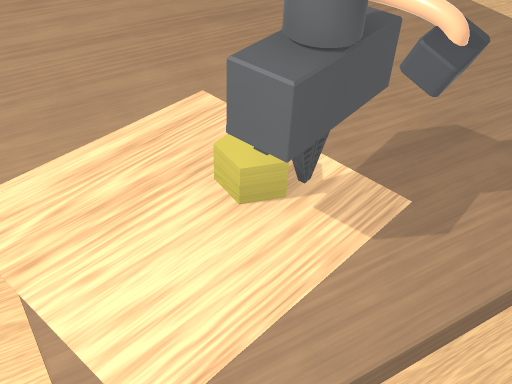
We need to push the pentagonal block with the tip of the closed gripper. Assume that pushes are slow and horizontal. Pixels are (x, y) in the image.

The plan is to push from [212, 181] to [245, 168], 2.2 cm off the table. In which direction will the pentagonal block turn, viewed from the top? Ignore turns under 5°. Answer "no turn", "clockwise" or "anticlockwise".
anticlockwise
